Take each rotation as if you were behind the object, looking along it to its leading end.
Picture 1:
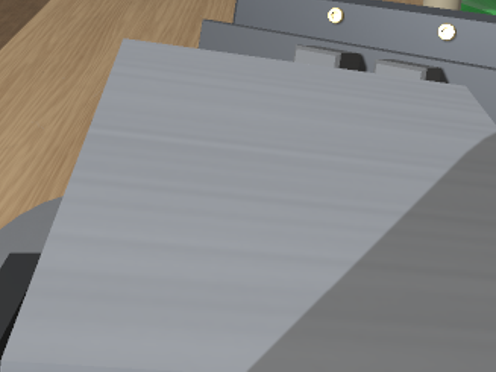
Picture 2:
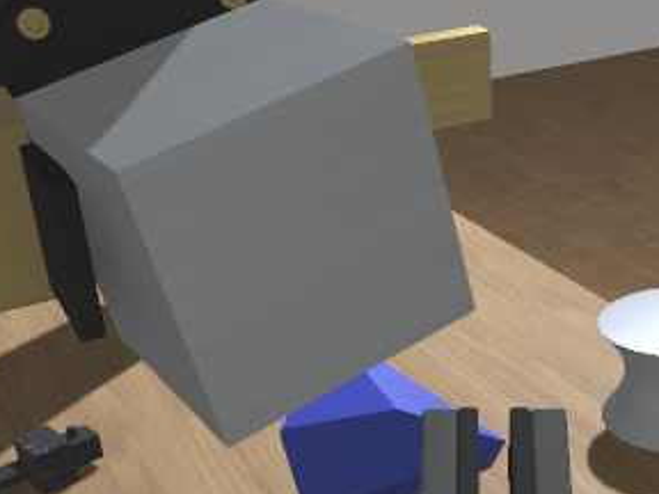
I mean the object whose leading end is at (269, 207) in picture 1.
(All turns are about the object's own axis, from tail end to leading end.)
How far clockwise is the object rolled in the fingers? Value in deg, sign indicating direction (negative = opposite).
11
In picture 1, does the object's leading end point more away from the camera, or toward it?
Away
